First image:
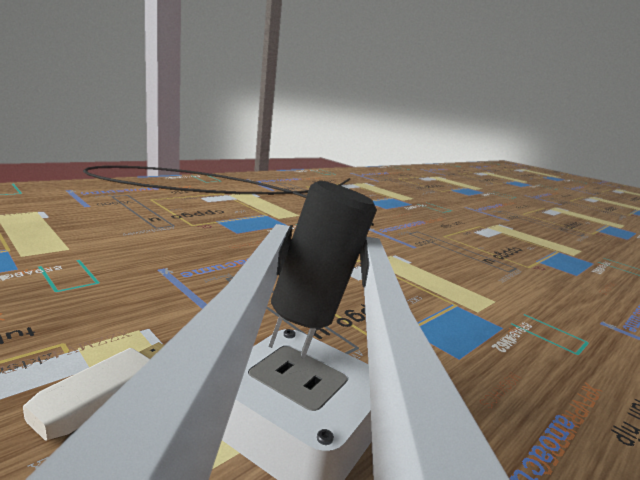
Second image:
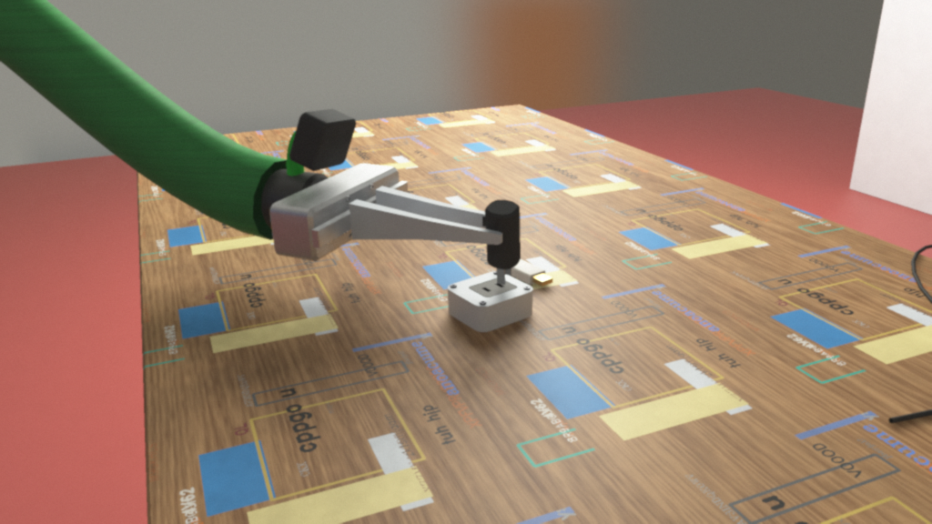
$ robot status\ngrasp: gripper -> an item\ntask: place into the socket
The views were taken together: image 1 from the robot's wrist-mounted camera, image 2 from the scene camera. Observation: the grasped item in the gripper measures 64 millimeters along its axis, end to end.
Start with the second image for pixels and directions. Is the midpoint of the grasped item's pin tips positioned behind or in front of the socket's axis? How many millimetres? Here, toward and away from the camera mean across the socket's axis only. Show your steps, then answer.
The second image: tip at x=504, y=279, socket at x=493, y=287
The first image: tip at x=287, y=349, socket at x=298, y=374
Let g be the gap along the axis, d the offset away from the second image's camera, and s the offset to the right in the second image
s ≈ 8.6 mm
In the second image it looks 6.1 mm out along the axis: 0.91 g + 0.41 d = 6.1
In the first image it looks -5.6 mm across the axis (right is positive): -0.93 d - 0.36 s = -5.6
Solving: g = 5.5 mm, d = 2.7 mm
So: behind, 2.7 mm

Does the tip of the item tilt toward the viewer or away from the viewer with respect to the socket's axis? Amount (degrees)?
away, 12°

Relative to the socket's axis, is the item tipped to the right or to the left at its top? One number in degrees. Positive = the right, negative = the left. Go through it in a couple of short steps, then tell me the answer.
Tip at x=504, y=279
50 mm back along its center line: x=502, y=223
If it were straight, that would be at x=504, y=217
The difference has a component of 1.8 px to the left
At about 1.37 px/mm, that's 1.8 / 1.37 = 1.3 mm
Its top leans asin(1.3 / 50) = 1° that way, so its tip points to the right
So: -1

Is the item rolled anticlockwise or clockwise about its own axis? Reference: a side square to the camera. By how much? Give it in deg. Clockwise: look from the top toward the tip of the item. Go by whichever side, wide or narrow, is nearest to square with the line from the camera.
clockwise, 23°

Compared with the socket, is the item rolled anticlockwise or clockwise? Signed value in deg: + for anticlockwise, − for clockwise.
29

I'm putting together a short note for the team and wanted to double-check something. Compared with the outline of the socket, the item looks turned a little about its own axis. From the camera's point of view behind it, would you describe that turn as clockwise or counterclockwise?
Counterclockwise
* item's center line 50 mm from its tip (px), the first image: x=331, y=229
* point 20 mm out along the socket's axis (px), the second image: x=492, y=263
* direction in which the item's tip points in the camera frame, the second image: [0.05, 0.82, 0.57]
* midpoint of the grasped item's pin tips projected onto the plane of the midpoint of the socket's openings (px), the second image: x=504, y=285
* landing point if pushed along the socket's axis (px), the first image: x=285, y=361

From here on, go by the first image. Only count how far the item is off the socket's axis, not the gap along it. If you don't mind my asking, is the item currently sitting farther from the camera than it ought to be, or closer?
farther
